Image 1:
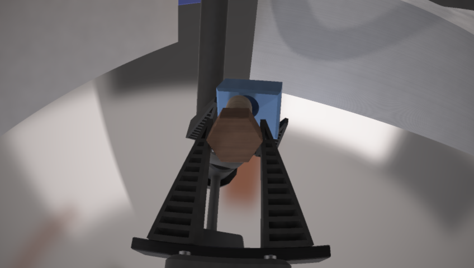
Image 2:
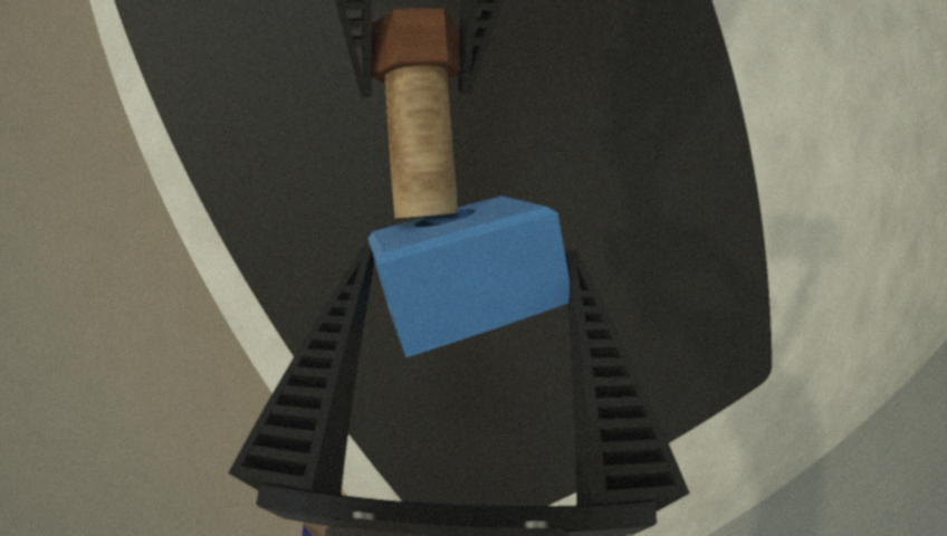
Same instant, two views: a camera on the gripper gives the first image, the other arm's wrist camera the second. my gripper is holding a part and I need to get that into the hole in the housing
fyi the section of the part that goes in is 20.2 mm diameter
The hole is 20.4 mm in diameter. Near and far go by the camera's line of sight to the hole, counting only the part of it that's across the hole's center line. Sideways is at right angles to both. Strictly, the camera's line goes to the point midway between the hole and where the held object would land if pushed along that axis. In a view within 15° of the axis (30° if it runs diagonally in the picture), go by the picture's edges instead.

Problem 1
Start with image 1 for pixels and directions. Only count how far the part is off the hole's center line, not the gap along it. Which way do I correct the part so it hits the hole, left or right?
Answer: right

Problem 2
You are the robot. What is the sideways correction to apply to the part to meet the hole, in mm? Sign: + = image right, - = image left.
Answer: +5.1 mm

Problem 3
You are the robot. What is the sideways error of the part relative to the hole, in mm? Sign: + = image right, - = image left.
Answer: -5.1 mm

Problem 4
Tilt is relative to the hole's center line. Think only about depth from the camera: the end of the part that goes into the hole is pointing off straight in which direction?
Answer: Away from the camera

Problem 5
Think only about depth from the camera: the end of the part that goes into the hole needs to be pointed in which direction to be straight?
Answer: Toward the camera

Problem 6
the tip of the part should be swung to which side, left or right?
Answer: right
